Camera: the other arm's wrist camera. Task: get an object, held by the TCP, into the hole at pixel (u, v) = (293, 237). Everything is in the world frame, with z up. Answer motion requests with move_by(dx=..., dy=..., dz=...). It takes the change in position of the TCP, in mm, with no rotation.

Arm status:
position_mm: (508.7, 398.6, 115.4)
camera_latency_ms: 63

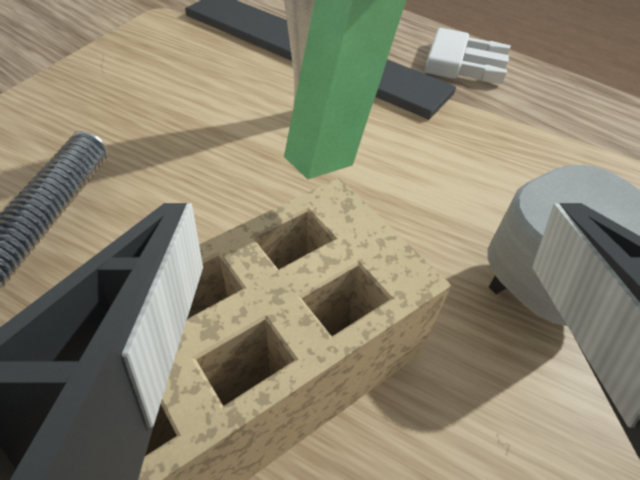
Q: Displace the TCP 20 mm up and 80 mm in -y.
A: move_by(dx=0.0, dy=-80.0, dz=20.0)
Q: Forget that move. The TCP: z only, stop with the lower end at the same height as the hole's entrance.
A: move_by(dx=0.0, dy=0.0, dz=-17.0)
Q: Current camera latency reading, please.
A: 63 ms
